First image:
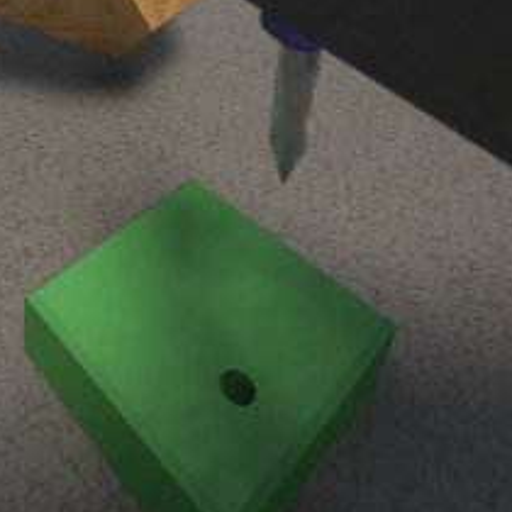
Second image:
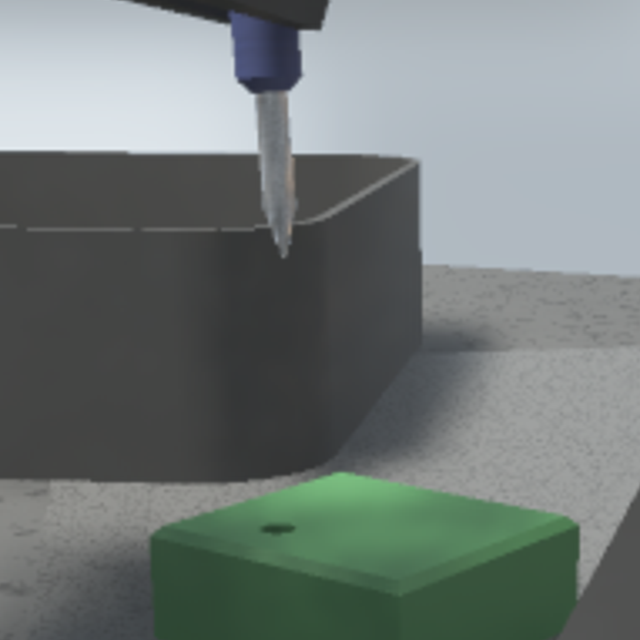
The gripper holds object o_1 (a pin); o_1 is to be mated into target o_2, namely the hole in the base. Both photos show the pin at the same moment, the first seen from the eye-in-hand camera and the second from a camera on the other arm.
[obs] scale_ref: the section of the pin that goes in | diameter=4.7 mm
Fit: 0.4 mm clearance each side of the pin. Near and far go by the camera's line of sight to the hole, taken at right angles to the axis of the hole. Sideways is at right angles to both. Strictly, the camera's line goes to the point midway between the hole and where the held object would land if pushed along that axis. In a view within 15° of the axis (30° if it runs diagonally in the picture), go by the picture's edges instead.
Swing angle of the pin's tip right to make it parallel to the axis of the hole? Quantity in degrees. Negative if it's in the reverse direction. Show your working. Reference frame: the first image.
Tip at (283,180)
20 mm back along its center line: (299,58)
If it were straight, that would be at (312,54)
The difference has a component of 12.2 px left
At about 9.37 px/mm, that's 12.2 / 9.37 = 1.3 mm
Its top leans asin(1.3 / 20) = 4° that way, so its tip points right
So: -4
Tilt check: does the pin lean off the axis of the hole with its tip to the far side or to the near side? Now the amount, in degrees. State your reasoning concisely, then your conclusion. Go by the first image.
Tip at (283,180)
20 mm back along its center line: (299,58)
If it were straight, that would be at (312,54)
The difference has a component of 6.3 px to the near side
At about 4.11 px/mm, that's 6.3 / 4.11 = 1.5 mm
Its top leans asin(1.5 / 20) = 4° that way, so its tip points to the far side
So: Far side, 4 degrees
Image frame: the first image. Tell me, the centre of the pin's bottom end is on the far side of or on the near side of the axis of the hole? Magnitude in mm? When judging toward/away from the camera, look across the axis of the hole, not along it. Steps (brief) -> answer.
The first image: tip at (283,180), hole at (237,387)
The second image: tip at (284,257), hole at (278,528)
Let g be the gap along the axis, d the offset away from the first image's camera, and s the offset to the right in the first image
s ≈ -0.3 mm
In the first image it looks 24.7 mm out along the axis: 0.56 g + 0.83 d = 24.7
In the second image it looks 39.1 mm out along the axis: 0.96 g - 0.1 d - 0.25 s = 39.1
Solving: g = 40.9 mm, d = 2.2 mm
So: Far side, 2.2 mm
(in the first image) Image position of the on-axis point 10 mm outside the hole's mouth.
(247,346)
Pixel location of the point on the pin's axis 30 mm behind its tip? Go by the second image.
(266,39)
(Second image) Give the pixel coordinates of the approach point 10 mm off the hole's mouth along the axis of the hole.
(275,464)
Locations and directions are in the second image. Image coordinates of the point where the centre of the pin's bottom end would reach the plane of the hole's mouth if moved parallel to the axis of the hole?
(293,529)
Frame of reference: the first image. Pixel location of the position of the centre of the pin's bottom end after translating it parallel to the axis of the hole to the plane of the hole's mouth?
(238,372)
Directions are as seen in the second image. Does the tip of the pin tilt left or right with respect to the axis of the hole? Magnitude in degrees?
Right, 3 degrees
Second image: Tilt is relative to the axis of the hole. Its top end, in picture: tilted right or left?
left
